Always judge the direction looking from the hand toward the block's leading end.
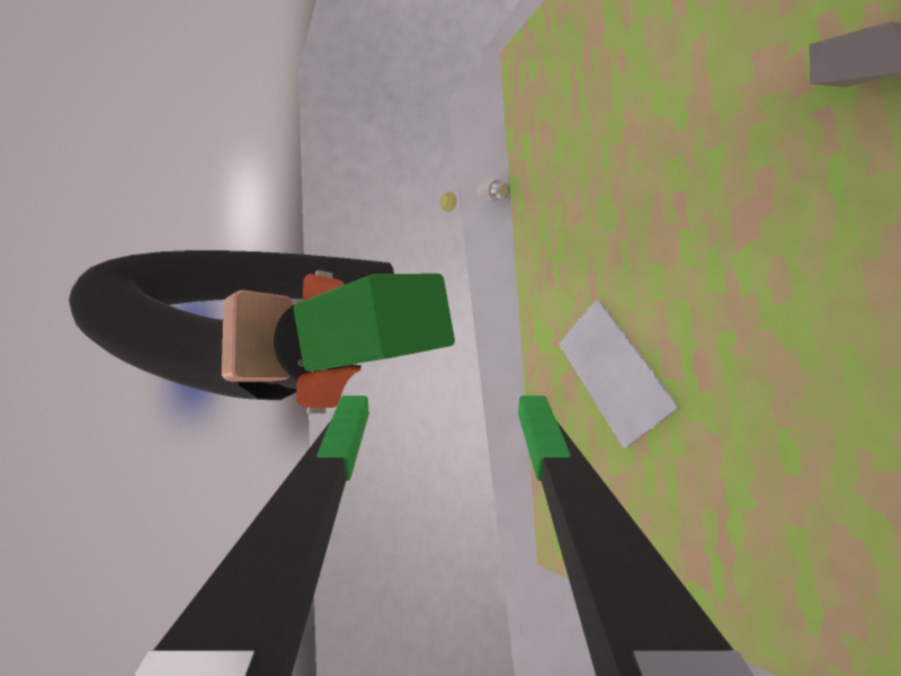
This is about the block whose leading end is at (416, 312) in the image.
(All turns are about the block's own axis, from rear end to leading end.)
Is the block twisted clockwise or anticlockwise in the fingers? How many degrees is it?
Clockwise, 15°
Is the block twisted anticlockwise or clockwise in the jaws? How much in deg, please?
Clockwise, 15°
